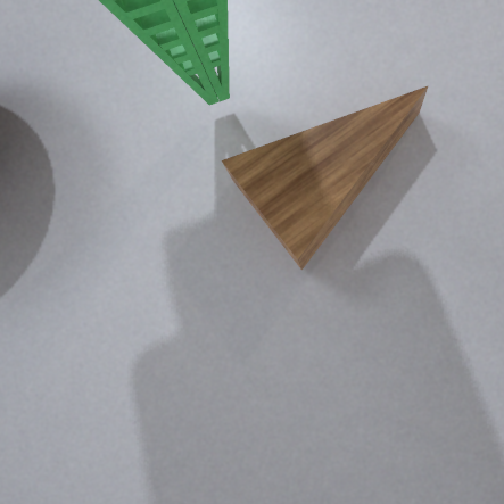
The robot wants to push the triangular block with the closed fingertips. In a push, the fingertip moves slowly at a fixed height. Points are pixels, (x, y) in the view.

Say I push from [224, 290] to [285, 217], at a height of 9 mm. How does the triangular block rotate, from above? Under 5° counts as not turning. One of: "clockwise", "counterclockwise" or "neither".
neither
